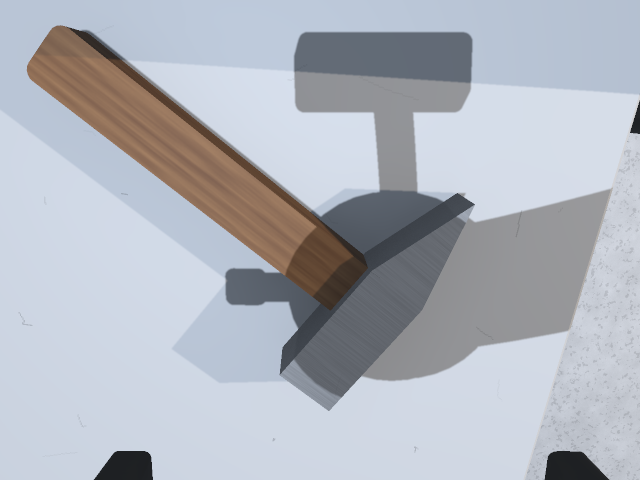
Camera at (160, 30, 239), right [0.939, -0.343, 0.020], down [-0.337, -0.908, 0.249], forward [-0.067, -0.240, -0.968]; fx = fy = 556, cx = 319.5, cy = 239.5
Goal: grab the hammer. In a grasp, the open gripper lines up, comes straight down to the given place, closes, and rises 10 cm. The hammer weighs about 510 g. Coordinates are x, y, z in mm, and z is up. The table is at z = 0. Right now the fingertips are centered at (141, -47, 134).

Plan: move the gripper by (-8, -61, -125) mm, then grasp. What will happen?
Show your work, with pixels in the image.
Open fingertips: (265, 406) and (450, 406)
Their height above the table: 9 mm
Way in: clear.
Between the pads: nothing. They close 3 mm to the side of it.
Answer: The fingers miss it, and close on air.

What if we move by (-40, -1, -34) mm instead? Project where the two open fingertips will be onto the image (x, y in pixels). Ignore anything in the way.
(56, 437) and (361, 437)
